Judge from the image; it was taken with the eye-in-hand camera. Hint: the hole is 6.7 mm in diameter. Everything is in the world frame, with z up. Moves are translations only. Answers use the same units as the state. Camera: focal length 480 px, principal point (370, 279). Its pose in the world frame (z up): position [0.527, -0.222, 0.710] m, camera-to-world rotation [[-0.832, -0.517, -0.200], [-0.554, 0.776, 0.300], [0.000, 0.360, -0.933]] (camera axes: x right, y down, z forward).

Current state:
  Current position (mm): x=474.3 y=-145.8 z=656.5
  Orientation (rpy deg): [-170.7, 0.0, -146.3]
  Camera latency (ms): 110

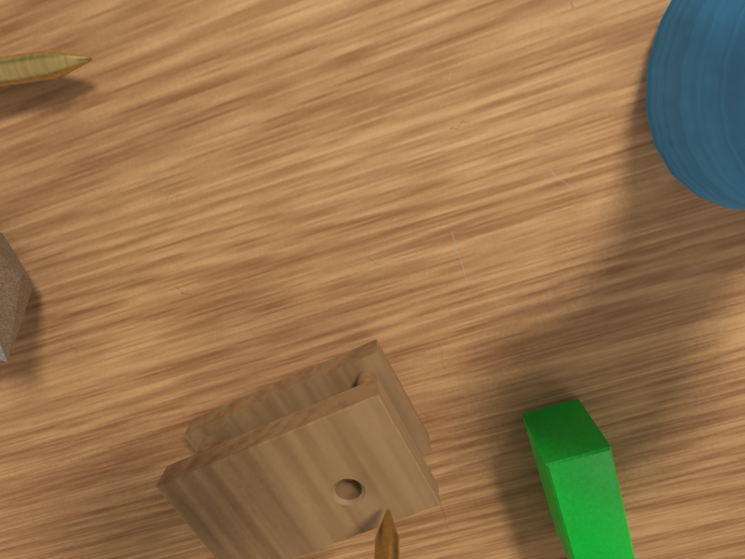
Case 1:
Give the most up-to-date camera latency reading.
110 ms
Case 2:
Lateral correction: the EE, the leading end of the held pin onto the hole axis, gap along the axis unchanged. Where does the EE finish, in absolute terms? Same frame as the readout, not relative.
x=483.3 y=-142.0 z=656.5
